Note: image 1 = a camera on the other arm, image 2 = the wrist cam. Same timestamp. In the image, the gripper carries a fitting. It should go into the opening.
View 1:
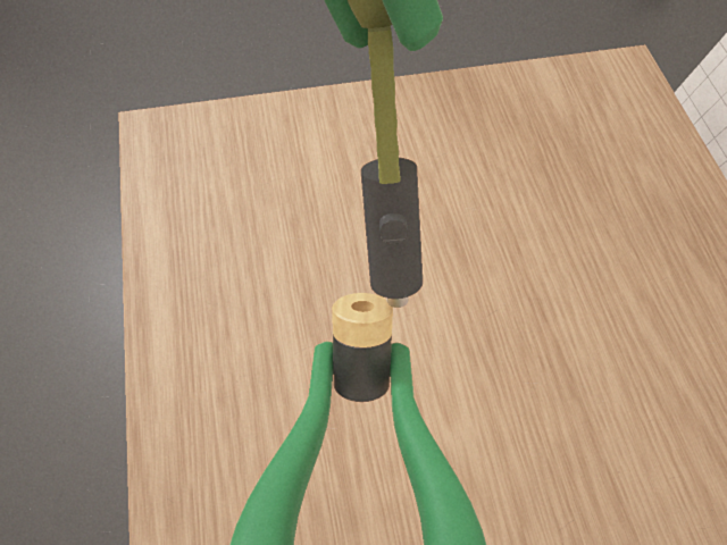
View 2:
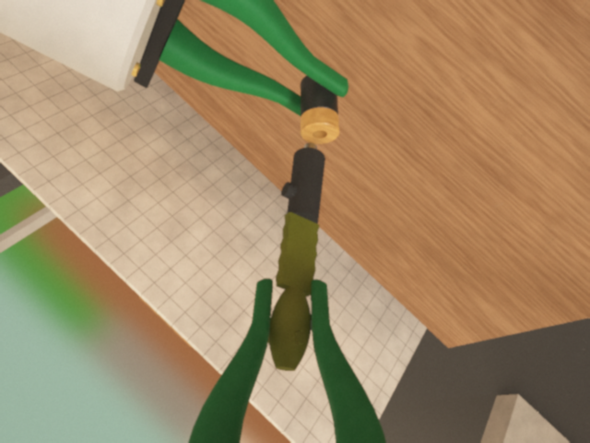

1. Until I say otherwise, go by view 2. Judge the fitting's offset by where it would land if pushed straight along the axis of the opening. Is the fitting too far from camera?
Yes
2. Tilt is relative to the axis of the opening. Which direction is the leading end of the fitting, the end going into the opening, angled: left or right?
right
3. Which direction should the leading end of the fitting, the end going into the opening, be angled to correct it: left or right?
left
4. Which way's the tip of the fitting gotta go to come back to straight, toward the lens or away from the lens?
Toward
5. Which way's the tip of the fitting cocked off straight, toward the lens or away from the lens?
Away
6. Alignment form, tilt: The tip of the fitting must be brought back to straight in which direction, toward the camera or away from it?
The tip must be brought back 12° toward the camera.
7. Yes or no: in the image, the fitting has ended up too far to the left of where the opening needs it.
Yes
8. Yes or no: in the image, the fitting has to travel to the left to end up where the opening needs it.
No
